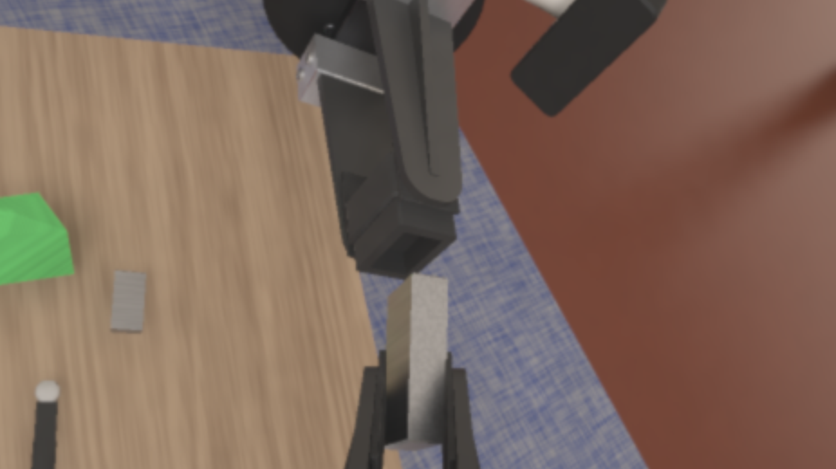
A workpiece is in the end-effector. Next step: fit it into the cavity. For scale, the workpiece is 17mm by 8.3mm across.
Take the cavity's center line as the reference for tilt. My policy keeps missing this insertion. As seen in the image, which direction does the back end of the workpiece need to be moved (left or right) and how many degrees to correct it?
Right, 7 degrees
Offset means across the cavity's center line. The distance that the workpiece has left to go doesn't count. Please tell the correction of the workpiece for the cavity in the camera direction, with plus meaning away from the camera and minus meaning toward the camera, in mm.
+34.4 mm
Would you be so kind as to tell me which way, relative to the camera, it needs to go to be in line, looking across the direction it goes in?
Away from the camera
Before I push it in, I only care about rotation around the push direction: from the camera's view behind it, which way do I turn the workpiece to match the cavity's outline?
Clockwise
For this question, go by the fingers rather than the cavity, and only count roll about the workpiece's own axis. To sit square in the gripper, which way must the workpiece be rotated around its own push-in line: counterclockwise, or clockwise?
It must be rotated counterclockwise, by 20 degrees.
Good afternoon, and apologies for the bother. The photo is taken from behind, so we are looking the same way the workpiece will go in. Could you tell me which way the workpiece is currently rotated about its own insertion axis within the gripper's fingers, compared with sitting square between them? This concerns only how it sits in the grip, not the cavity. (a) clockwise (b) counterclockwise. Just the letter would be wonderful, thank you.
a
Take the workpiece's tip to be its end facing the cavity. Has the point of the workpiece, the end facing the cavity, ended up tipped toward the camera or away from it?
Toward the camera
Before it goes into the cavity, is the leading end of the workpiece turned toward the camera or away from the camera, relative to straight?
toward
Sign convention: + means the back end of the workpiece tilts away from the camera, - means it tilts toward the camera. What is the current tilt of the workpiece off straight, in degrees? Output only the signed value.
+7
